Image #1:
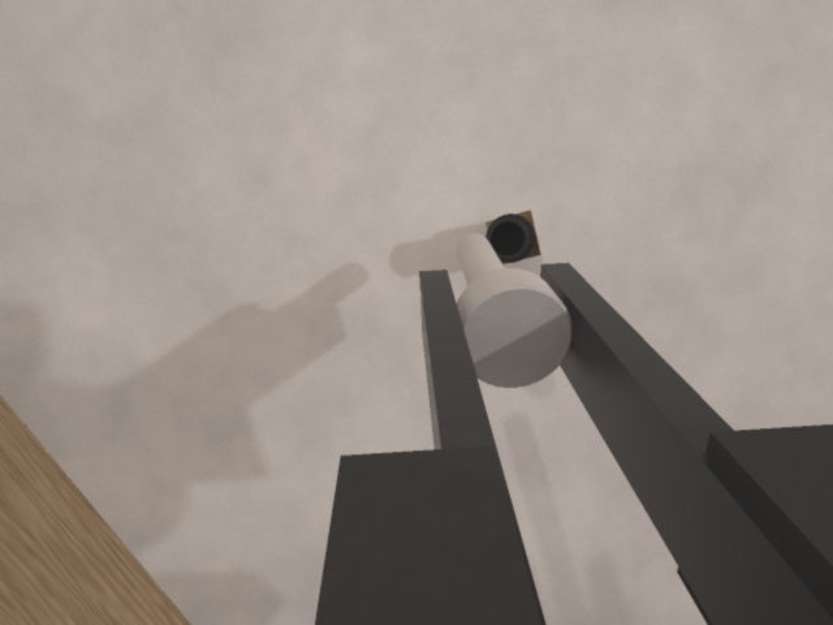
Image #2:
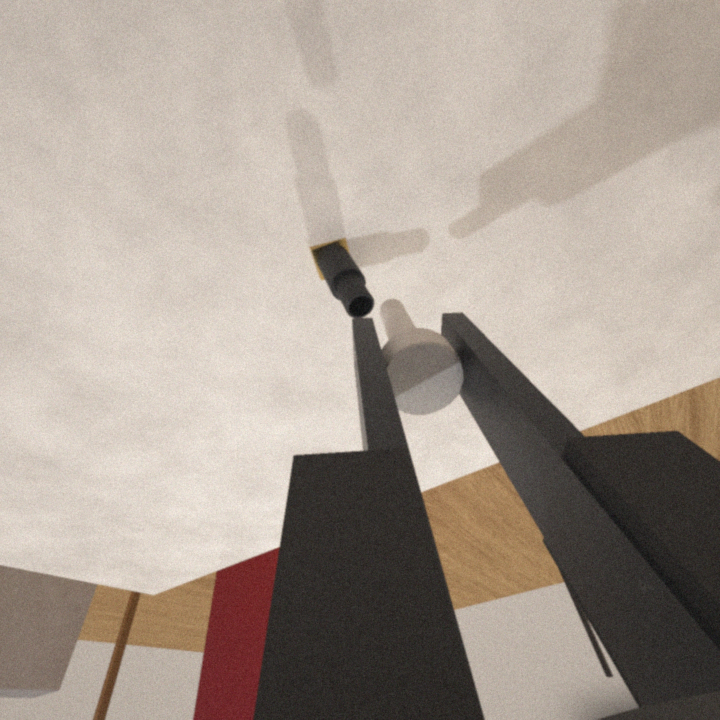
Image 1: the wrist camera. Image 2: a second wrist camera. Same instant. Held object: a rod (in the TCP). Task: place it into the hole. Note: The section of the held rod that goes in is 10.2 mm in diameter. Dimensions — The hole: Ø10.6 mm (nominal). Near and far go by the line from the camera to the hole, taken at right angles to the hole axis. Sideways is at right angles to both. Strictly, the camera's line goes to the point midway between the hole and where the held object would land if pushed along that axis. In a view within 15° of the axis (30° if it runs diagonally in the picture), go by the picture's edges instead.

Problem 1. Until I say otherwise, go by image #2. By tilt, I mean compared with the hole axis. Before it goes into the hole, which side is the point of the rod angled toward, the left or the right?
It's angled toward the right.
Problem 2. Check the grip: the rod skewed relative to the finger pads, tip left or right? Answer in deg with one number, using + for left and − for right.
0
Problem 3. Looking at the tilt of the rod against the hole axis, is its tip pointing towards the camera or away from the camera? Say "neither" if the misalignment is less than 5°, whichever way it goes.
Away
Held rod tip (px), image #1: (473, 249)
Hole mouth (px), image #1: (507, 238)
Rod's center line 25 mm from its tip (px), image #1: (487, 279)
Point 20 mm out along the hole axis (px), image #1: (504, 238)
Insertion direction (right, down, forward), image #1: [0.22, -0.15, 0.96]
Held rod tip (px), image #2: (391, 310)
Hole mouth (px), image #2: (360, 306)
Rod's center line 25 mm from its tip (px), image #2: (402, 333)
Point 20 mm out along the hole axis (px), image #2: (376, 333)
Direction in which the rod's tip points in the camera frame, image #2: [-0.04, -0.41, 0.91]
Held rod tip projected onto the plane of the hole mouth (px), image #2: (382, 296)
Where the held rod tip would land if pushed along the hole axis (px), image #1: (477, 249)
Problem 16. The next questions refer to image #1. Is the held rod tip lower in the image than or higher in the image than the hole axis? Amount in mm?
3.3 mm lower
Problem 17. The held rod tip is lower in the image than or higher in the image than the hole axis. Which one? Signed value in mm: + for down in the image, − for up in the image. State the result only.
3.3
